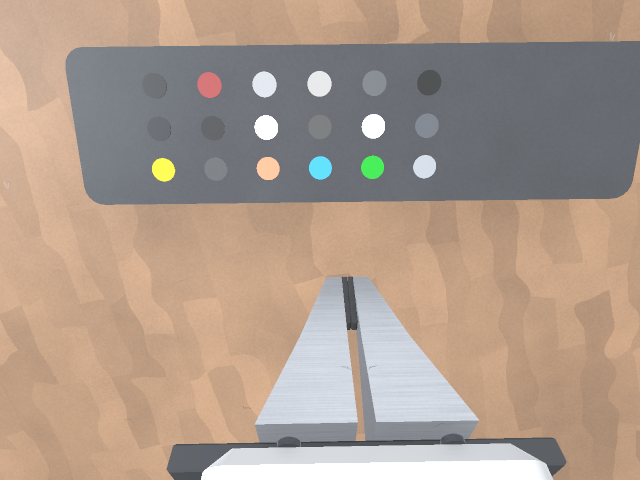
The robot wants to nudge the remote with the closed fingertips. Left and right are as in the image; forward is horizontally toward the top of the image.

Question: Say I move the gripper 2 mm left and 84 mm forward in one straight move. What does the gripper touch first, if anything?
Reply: The remote

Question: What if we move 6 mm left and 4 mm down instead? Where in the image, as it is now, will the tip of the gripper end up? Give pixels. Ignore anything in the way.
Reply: (329, 276)

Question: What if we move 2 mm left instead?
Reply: (342, 280)
